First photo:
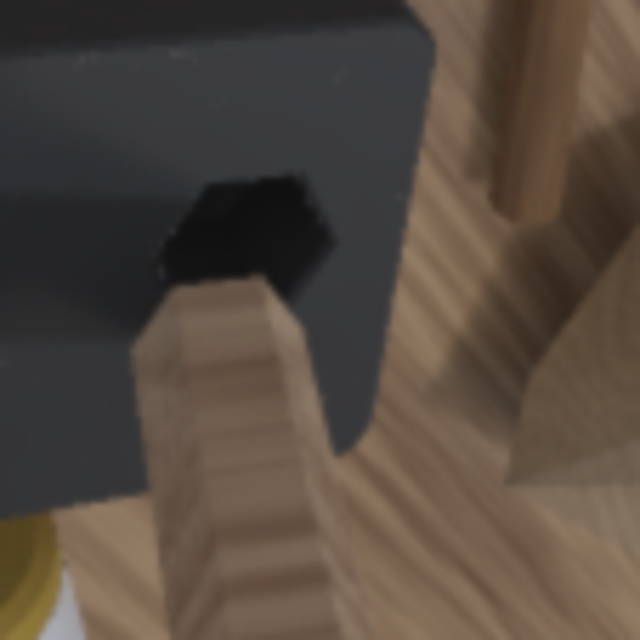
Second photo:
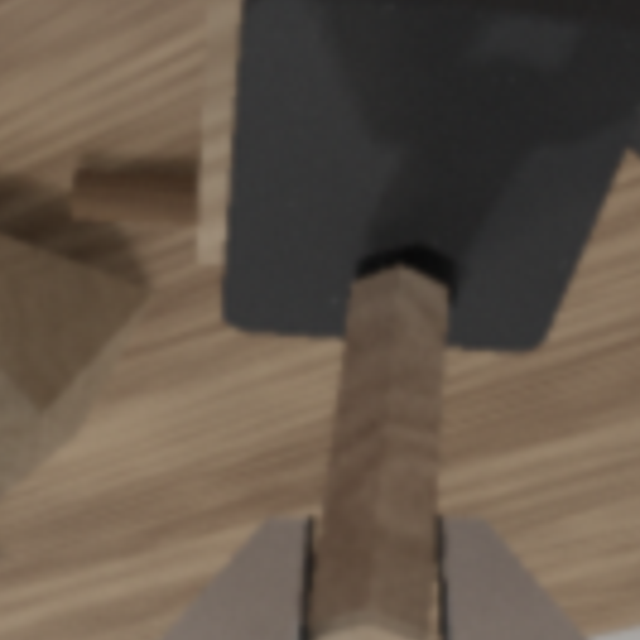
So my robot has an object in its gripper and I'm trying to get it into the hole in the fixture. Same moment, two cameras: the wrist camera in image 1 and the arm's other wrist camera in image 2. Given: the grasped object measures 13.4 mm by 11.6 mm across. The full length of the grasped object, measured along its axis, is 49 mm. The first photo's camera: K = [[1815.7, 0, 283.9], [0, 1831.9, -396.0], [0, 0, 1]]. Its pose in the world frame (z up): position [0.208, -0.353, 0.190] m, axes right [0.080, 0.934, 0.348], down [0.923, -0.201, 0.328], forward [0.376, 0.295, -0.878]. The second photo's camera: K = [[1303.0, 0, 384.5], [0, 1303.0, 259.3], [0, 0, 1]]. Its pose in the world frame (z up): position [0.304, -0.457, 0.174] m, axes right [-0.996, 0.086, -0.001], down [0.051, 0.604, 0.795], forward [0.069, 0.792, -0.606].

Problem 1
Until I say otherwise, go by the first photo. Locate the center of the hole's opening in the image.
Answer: (244, 254)
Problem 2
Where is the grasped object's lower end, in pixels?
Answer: (215, 329)
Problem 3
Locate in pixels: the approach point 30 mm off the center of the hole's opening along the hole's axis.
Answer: (391, 540)
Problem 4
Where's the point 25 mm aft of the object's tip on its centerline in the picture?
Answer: (270, 620)
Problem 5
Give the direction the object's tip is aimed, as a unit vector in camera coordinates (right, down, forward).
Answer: [-0.18, -0.41, 0.89]
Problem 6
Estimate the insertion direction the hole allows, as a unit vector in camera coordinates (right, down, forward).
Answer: [-0.35, -0.33, 0.88]
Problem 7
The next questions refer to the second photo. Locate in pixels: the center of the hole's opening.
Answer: (408, 283)
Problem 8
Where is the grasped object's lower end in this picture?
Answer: (400, 300)
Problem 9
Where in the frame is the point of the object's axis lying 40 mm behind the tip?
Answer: (374, 580)
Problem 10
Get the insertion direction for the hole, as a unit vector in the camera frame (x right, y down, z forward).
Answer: [0.00, -0.80, 0.61]
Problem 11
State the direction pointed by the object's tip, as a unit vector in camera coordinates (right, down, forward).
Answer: [0.07, -0.68, 0.73]
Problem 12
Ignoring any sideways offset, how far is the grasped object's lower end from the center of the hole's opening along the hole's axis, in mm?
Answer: 6.0 mm
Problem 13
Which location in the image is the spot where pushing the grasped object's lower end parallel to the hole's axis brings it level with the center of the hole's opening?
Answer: (399, 261)
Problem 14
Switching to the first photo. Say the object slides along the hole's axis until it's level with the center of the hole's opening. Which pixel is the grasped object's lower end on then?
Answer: (192, 279)
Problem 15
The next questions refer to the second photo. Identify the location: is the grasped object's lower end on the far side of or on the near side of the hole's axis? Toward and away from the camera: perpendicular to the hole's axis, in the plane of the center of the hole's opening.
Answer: near side
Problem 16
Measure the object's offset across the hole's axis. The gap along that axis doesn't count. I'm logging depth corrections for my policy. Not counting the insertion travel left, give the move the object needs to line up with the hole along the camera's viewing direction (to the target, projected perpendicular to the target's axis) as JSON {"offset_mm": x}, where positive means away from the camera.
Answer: {"offset_mm": 4.6}
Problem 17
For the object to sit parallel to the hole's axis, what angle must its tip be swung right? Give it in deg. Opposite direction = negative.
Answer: -4
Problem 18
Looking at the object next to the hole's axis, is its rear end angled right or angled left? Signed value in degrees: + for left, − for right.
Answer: 4
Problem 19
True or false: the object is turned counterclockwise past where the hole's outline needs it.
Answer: True
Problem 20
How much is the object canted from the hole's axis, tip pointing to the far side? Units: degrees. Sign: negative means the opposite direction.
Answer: 10
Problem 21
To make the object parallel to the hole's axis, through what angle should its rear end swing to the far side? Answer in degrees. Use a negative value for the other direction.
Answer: 10
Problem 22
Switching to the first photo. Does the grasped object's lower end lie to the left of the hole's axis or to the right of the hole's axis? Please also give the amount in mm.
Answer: left, 4.7 mm
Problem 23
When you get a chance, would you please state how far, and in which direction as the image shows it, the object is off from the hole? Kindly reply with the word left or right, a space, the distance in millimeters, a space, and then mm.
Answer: left 4.7 mm
